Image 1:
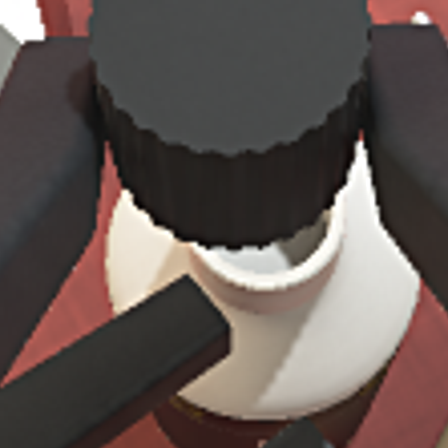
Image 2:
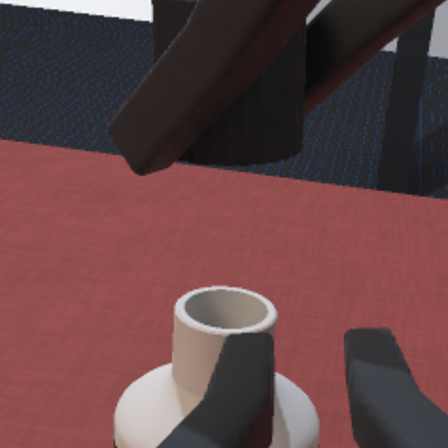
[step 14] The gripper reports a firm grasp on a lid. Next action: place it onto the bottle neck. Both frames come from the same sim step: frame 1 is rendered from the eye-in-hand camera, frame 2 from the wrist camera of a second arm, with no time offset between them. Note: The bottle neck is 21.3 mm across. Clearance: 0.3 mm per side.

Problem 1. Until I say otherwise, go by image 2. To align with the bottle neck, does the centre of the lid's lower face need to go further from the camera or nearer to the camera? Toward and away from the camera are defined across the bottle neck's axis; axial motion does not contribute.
further

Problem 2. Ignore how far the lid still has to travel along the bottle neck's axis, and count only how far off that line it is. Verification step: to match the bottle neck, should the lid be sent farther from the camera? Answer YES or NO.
YES

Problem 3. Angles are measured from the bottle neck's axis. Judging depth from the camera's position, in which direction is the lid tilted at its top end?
Away from the camera's position

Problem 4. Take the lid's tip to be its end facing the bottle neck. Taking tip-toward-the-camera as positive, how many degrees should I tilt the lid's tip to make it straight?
-3 degrees

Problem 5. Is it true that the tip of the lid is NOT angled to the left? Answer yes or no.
yes
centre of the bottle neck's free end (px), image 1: [264, 207]
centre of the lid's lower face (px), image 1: [233, 133]
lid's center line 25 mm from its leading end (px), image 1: [229, 31]
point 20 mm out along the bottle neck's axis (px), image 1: [266, 163]
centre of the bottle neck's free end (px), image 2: [226, 308]
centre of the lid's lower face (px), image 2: [230, 146]
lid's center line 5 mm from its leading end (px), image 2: [230, 119]
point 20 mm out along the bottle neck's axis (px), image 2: [233, 218]
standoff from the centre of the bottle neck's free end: 35.9 mm
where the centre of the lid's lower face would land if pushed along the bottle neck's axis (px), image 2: [218, 316]
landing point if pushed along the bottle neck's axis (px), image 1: [235, 216]
